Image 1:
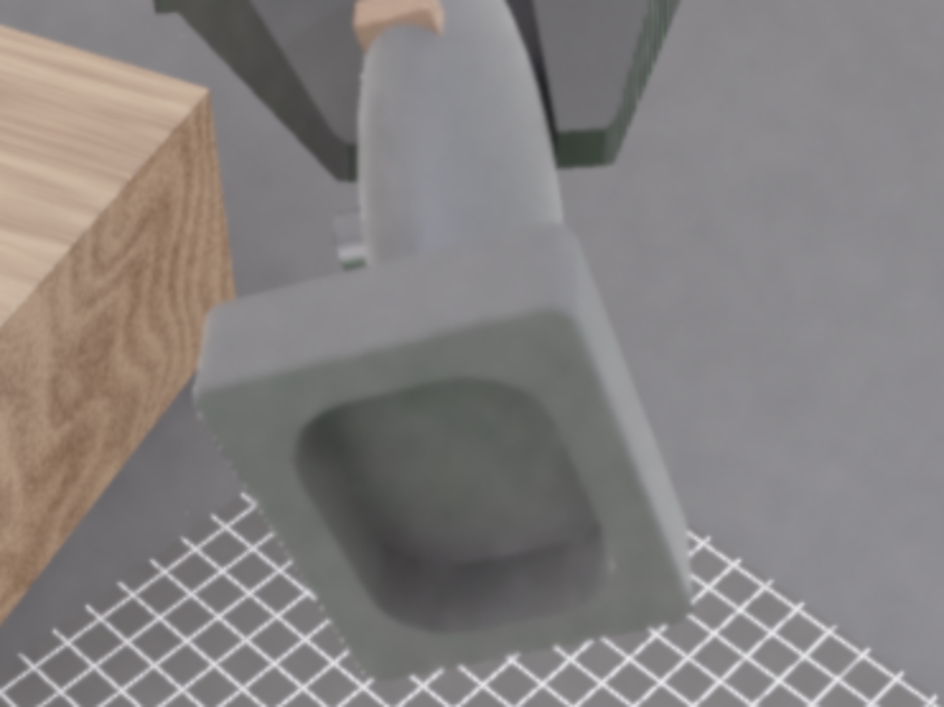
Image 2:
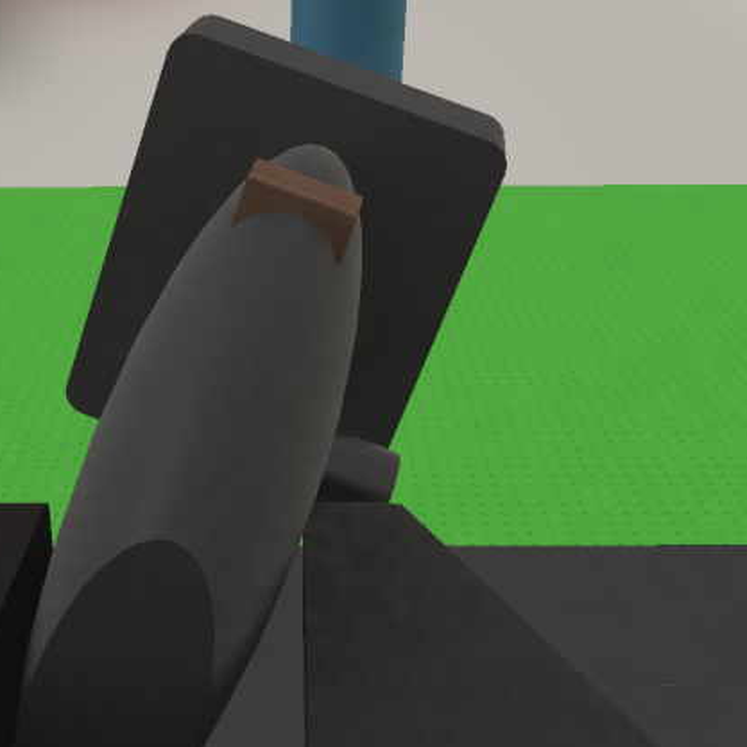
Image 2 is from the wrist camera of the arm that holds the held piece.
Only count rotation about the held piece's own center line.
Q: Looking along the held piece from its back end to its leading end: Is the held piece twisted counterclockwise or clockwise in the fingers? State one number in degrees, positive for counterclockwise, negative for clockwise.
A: -19

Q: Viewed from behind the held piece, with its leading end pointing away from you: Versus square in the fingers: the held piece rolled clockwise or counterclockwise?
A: Clockwise
